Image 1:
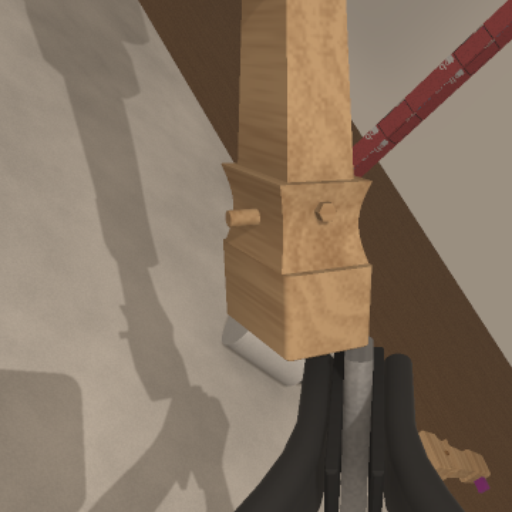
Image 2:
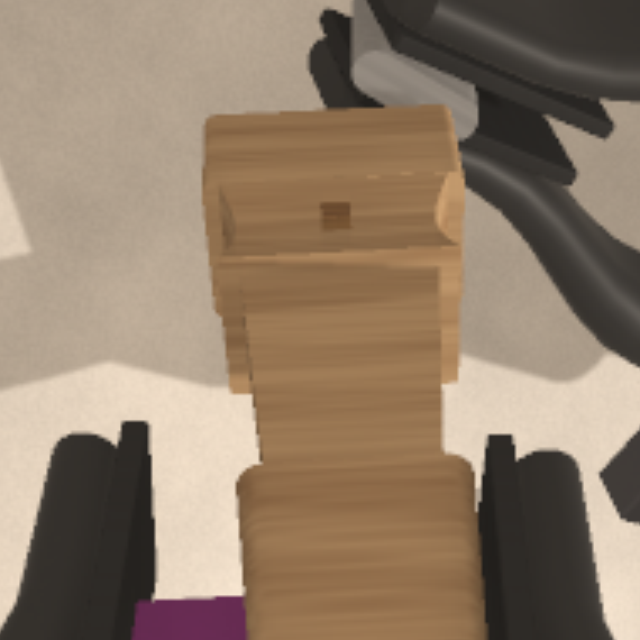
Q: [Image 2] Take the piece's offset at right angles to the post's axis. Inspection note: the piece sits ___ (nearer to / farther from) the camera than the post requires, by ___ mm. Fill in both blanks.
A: Farther from, 7.6 mm

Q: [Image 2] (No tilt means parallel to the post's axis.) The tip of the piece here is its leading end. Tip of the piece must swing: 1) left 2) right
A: 2

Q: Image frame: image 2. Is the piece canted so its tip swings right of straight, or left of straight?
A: Left

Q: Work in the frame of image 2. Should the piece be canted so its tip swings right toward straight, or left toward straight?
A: Right

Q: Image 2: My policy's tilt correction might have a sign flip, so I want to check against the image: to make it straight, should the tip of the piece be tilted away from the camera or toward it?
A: The tip should be tilted away from the camera.

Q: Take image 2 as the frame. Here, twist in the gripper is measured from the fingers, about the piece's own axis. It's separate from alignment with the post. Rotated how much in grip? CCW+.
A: +4°

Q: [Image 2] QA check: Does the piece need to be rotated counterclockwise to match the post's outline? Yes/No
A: No

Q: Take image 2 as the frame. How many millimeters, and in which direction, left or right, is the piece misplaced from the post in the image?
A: 8.6 mm, left

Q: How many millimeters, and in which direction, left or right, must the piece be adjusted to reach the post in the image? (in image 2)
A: 8.6 mm, right

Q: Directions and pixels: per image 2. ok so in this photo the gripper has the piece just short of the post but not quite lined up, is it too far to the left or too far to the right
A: too far to the left
